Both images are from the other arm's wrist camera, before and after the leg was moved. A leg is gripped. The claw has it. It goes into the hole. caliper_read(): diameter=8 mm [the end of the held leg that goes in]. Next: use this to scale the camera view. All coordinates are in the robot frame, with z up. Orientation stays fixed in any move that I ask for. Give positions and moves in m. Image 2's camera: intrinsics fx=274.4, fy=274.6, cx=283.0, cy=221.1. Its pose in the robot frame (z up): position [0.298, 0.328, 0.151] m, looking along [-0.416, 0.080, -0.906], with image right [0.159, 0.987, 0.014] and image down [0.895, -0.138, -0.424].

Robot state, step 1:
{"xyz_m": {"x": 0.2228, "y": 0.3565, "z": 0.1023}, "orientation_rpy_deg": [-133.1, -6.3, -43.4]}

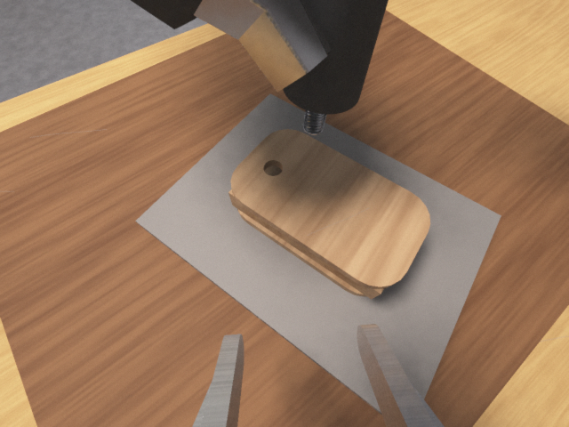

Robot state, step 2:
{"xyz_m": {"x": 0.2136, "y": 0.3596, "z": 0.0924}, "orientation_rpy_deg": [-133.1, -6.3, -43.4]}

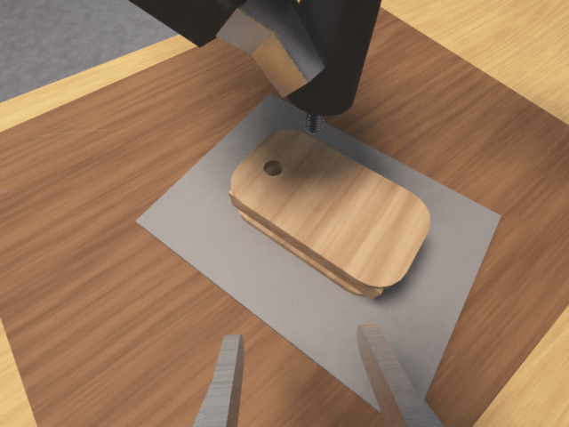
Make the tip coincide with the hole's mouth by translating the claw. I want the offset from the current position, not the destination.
{"x": 0.0080, "y": -0.0186, "z": -0.0139}

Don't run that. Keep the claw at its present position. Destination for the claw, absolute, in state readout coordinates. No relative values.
{"x": 0.2136, "y": 0.3596, "z": 0.0924}

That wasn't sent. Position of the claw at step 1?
{"x": 0.2228, "y": 0.3565, "z": 0.1023}
